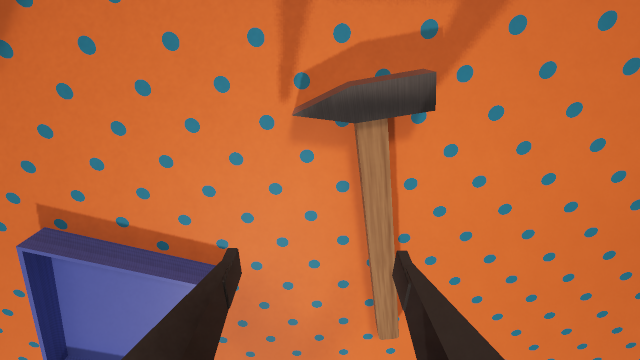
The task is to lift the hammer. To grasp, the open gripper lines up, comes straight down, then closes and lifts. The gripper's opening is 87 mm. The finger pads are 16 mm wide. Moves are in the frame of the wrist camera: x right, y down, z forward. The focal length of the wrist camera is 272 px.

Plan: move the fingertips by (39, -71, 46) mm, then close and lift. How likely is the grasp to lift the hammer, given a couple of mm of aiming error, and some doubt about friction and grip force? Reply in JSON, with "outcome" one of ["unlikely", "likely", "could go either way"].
{"outcome": "likely"}

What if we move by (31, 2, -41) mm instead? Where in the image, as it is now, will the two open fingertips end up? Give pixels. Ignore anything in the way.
(287, 294) and (495, 296)

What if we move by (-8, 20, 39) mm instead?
(244, 272) and (367, 274)
